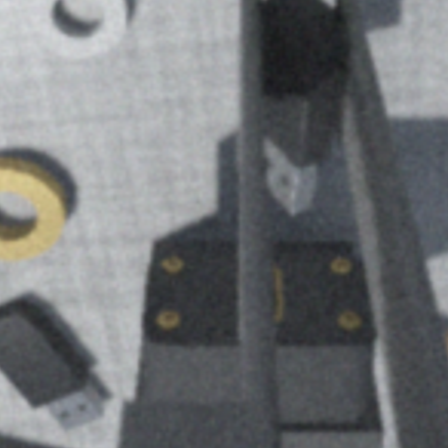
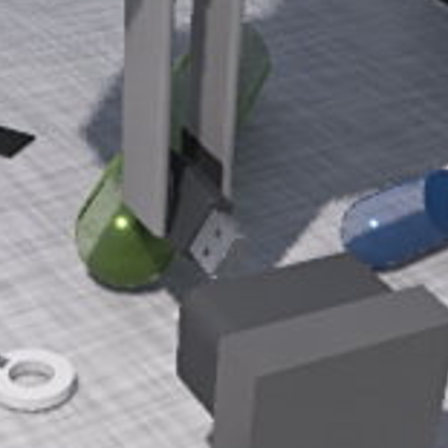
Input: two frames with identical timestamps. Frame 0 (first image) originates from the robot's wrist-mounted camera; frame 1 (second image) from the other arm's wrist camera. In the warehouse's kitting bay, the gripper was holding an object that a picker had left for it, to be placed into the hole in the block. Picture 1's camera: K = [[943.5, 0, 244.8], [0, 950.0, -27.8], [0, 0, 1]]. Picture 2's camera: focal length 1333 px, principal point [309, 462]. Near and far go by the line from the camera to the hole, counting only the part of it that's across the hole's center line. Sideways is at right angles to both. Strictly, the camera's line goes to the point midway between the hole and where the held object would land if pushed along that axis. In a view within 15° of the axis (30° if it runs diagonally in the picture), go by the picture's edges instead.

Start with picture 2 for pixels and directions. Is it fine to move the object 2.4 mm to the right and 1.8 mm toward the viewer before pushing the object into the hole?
No. That move goes the wrong way. Tilt the object's back end 2.9° to the left, pivoting on its tip. Roll it 29.5° clockwise, as seen from its back end. Move the object 2.4 mm to the left and 1.8 mm toward the viewer. Then slide it straight in.

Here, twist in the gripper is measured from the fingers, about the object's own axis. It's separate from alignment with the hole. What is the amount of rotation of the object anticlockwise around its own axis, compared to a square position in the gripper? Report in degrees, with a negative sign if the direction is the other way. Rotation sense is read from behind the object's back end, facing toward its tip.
+29.5
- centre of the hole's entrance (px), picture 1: [265, 293]
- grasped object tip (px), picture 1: [284, 192]
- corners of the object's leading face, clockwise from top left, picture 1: [258, 177], [277, 170], [312, 208], [291, 215]
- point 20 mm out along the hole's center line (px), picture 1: [267, 212]
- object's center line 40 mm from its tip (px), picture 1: [302, 5]
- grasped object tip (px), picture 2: [230, 258]
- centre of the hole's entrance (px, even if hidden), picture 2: [273, 317]
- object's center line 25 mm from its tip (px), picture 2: [184, 204]
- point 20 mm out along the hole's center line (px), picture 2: [229, 272]
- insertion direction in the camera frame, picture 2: [0.53, 0.59, -0.61]
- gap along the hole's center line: 24.9 mm
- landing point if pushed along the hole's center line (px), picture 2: [285, 314]
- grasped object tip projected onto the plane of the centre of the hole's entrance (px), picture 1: [280, 293]

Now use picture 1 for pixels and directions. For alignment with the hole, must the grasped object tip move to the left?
yes
